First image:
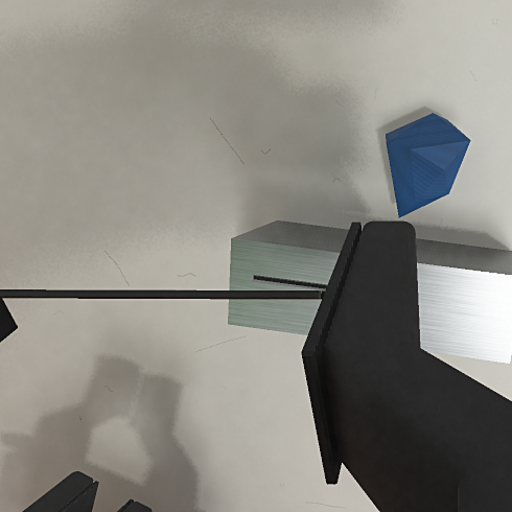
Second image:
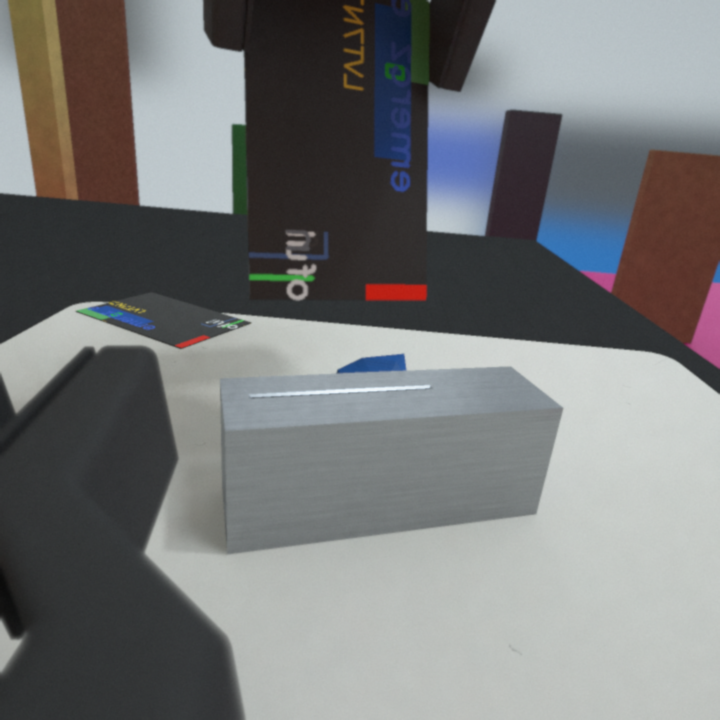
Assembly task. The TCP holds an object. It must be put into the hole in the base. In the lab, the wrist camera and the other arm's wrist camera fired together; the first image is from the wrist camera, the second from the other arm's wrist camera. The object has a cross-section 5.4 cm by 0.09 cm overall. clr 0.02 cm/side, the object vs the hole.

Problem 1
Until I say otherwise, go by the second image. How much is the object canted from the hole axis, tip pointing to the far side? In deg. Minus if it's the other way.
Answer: -17
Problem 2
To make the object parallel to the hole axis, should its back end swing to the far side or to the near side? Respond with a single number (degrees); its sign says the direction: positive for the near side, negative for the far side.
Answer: 17
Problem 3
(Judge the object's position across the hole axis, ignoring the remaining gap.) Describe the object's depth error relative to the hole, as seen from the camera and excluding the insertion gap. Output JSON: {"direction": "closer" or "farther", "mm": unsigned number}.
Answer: {"direction": "farther", "mm": 6.4}
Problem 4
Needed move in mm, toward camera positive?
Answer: 6.4 mm
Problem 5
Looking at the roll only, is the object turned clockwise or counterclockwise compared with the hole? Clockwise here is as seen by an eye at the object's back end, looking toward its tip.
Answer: Counterclockwise
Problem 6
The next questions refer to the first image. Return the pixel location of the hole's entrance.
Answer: (331, 288)
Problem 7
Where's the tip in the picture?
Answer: (306, 292)
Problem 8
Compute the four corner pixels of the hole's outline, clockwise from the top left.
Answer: (255, 276), (408, 297), (408, 300), (255, 280)
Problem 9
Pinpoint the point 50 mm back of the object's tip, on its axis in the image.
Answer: (223, 292)
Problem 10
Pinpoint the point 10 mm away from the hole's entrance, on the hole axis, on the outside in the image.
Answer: (322, 297)
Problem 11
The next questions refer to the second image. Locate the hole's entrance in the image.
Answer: (344, 391)
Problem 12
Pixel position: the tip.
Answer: (343, 300)
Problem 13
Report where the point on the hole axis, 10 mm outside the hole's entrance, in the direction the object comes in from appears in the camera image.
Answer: (347, 360)
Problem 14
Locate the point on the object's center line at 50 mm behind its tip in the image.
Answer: (342, 118)
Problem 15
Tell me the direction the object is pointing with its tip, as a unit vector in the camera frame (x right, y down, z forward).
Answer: [0.00, 0.99, 0.11]
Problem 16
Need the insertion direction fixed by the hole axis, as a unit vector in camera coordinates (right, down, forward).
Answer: [-0.08, 0.92, 0.39]
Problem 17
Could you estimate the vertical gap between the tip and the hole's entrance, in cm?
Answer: 2.58 cm
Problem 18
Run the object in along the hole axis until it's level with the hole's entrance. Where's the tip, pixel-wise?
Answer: (337, 381)
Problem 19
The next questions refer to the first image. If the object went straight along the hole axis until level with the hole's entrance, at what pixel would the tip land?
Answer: (331, 268)
